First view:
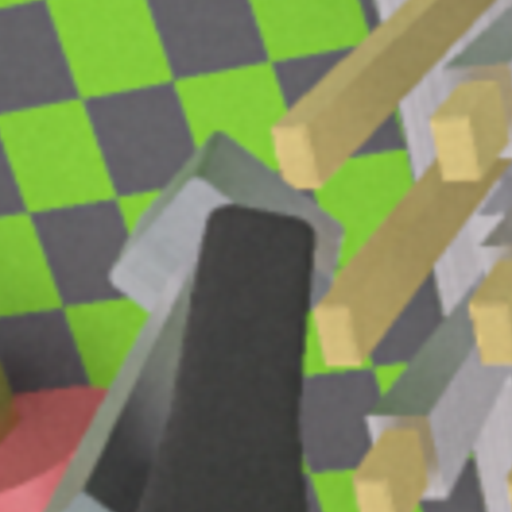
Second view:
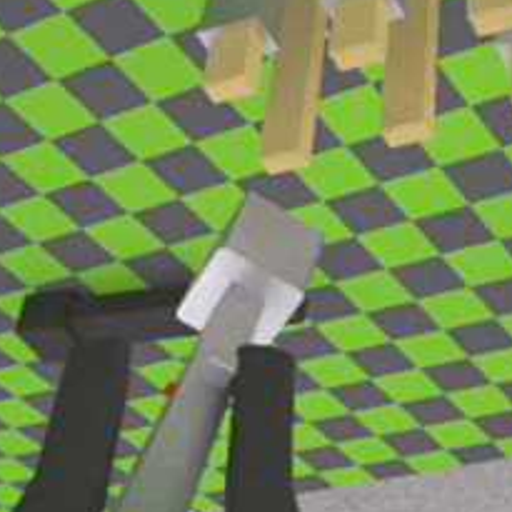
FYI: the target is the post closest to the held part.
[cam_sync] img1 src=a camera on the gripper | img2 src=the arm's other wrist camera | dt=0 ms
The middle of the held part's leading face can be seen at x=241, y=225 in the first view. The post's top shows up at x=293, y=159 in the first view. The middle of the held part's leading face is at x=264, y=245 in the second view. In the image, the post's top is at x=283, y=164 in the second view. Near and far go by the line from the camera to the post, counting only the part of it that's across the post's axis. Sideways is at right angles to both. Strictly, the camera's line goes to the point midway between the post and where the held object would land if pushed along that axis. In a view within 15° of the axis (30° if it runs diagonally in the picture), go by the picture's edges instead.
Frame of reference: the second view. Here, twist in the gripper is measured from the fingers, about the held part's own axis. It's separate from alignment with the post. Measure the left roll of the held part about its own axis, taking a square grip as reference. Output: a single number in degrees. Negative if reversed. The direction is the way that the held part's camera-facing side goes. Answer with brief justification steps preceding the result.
Across its leading end, its midline runs from x=226, y=223 to x=303, y=268
Square in the fingers, that would run from x=221, y=237 to x=308, y=254
So it's rolled about 25° right
Final answer: -25

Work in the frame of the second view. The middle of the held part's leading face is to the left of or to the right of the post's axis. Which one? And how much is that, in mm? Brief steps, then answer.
Leading end at x=264, y=245, post at x=283, y=164
Gap along the axis ≈ 12.6 mm
Pushed straight on, it lands at x=277, y=158
Its miss has a component of 6.1 px left
Scale that way ≈ 8.41 px/mm
Offset = 6.1 / 8.41 = 0.7 mm
Final answer: 0.7 mm left

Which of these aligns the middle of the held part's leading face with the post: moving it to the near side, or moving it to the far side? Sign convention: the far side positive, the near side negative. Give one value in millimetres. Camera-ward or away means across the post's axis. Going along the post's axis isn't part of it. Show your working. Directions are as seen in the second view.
The second view: leading end at x=264, y=245, post at x=283, y=164
The first view: leading end at x=241, y=225, post at x=293, y=159
Let g be the gap along the axis, d the offset away from the second view's camera, and s the offset to the right in the second view
s ≈ -0.7 mm
In the second view it looks 9.3 mm out along the axis: 0.79 g + 0.62 d = 9.3
In the first view it looks 0.7 mm across the axis (right is positive): -0.93 d + 0.36 s = 0.7
Solving: g = 12.6 mm, d = -1.0 mm
Final answer: 1.0

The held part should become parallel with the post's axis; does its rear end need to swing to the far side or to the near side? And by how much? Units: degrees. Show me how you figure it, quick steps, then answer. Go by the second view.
If it were straight, the held part would be seen about 56° from end-on
It's seen about 42° from end-on
Its rear end leans 56 - 42 = 14° to the near side, so its leading end points to the far side
Final answer: 14 degrees to the far side

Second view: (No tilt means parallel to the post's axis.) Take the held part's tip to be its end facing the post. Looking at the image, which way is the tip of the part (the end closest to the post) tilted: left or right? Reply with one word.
right

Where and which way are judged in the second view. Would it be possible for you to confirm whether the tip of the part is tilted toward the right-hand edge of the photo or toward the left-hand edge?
It is tilted toward the right-hand edge.

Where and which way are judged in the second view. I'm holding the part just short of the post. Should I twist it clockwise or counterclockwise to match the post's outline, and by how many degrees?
Clockwise, 39 degrees.

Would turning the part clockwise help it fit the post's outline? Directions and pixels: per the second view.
Yes.

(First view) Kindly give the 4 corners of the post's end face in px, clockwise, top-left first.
x=268, y=129, x=304, y=127, x=318, y=189, x=283, y=191

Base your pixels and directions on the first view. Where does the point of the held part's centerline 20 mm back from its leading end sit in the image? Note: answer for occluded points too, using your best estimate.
x=197, y=343

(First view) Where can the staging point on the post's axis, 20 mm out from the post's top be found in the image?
x=181, y=272

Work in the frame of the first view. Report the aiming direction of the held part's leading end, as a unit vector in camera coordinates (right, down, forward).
[0.05, -0.22, 0.98]

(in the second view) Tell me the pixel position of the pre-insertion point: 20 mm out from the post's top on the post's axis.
x=262, y=308

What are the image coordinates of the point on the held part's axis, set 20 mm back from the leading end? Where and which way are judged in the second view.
x=209, y=371

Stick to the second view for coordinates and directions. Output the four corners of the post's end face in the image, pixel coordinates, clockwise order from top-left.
x=256, y=161, x=297, y=151, x=309, y=168, x=269, y=177

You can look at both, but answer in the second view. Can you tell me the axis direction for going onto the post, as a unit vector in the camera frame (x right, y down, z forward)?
[0.10, -0.74, 0.67]

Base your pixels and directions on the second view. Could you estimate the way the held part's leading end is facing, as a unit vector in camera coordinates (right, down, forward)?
[0.25, -0.52, 0.82]

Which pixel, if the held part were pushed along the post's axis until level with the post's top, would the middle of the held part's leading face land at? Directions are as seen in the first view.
x=307, y=158

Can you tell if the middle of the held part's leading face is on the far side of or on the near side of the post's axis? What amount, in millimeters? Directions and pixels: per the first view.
1.0 mm to the near side

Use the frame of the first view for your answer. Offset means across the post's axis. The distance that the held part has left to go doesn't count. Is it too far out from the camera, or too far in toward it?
Too far in toward the camera, 1.0 mm.
